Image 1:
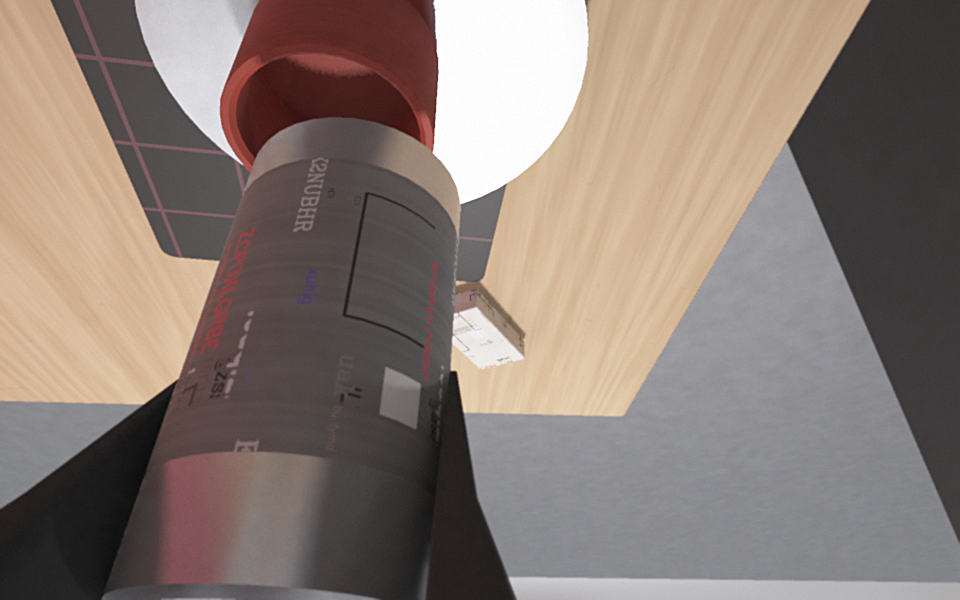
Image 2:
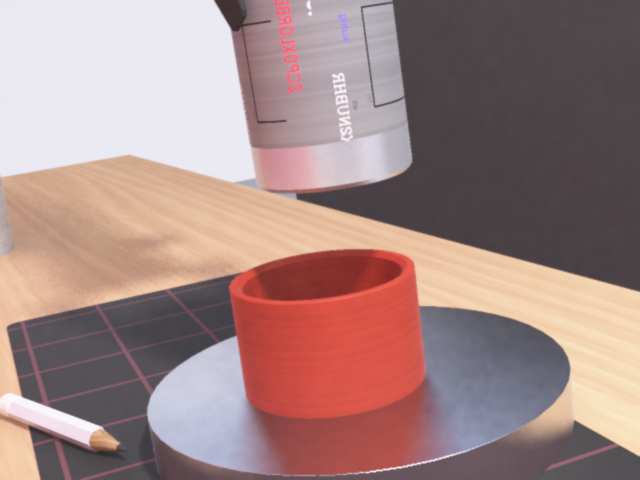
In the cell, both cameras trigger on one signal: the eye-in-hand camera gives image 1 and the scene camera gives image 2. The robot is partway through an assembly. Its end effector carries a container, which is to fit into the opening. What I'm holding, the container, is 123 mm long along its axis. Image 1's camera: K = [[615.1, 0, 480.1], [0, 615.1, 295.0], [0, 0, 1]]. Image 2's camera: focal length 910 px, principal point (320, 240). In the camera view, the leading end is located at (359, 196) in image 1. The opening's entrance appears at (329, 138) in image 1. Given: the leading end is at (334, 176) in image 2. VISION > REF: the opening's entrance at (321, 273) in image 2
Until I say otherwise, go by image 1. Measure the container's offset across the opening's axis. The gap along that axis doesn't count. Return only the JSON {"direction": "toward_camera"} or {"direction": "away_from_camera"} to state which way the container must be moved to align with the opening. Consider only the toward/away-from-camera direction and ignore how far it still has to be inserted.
{"direction": "away_from_camera"}

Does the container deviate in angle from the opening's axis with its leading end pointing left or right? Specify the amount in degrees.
right, 1°

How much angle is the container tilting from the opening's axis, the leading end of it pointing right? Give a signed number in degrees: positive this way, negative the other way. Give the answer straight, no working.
1
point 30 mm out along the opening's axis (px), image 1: (317, 197)
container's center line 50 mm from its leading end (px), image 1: (333, 327)
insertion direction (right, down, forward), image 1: [0.00, -0.82, 0.58]
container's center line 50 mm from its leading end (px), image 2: (317, 55)
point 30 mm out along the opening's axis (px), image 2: (312, 202)
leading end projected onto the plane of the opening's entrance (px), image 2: (345, 261)
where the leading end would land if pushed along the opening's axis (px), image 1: (371, 121)
